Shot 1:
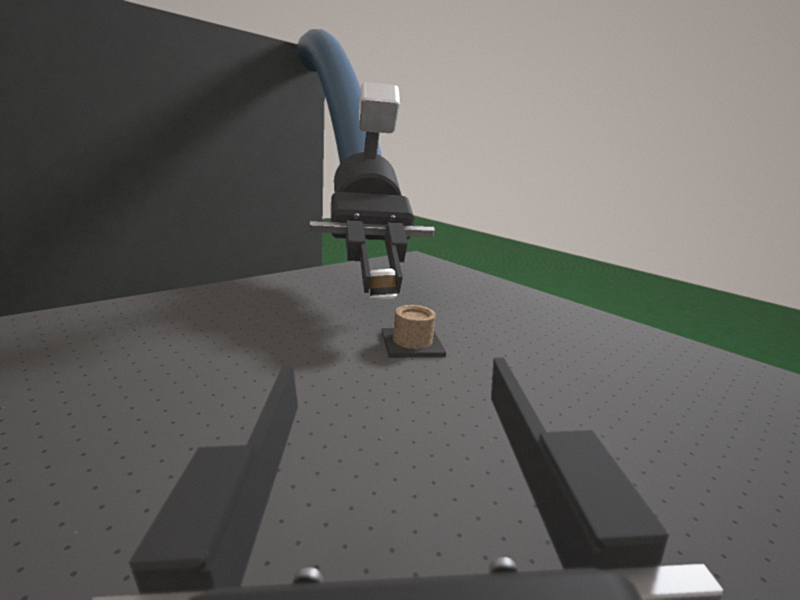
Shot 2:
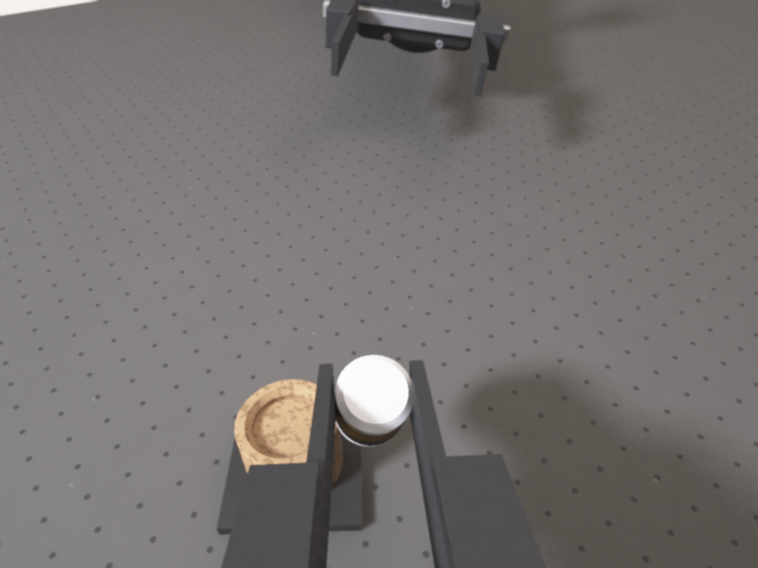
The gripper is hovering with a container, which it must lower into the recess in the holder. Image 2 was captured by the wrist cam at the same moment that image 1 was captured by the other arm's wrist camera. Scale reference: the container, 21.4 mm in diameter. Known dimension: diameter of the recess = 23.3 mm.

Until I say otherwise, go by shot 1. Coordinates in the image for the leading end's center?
(383, 299)
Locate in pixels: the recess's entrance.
(415, 312)
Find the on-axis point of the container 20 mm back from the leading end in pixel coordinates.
(381, 274)
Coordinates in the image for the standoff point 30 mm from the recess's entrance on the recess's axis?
(419, 277)
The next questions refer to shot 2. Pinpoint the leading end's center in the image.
(368, 411)
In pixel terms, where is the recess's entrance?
(287, 420)
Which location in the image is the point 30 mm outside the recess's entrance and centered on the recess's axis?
(274, 360)
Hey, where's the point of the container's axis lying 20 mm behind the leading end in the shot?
(374, 394)
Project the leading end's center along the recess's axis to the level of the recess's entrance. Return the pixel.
(369, 428)
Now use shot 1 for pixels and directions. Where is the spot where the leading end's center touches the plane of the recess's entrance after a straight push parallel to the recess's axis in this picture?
(382, 309)
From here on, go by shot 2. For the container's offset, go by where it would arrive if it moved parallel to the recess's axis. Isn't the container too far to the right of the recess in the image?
Yes
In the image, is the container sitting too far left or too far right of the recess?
Right
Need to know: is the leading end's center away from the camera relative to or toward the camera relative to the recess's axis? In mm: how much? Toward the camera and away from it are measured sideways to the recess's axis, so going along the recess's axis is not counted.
Toward, 7.9 mm
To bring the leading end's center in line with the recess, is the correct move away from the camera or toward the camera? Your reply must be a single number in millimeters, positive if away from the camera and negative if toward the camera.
7.9
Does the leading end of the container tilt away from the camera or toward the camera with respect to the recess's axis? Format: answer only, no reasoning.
Away
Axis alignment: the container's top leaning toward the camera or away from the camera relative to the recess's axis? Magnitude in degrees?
Toward, 22°
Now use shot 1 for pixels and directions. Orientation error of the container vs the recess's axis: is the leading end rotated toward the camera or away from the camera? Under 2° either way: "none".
Toward
